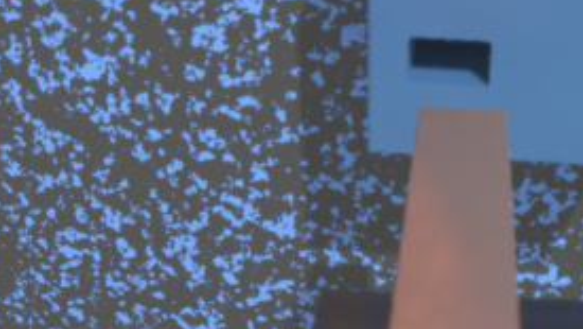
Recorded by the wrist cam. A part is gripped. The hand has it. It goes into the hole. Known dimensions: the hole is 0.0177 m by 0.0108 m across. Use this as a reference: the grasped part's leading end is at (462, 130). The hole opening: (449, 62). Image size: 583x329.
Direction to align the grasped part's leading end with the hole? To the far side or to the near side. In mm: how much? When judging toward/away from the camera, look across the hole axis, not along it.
near side, 6 mm
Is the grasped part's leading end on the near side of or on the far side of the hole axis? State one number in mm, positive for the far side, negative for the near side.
6
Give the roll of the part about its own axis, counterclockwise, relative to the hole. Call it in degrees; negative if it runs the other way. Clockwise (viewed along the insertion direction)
1
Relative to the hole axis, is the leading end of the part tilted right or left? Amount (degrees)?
left, 1°
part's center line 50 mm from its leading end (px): (456, 289)
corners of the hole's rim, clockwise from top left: (408, 36), (492, 41), (488, 87), (407, 82)
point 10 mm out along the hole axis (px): (447, 81)
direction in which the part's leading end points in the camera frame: [0.03, -0.53, 0.85]
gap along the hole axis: 19 mm
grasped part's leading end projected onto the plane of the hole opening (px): (464, 88)
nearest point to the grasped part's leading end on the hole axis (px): (445, 101)
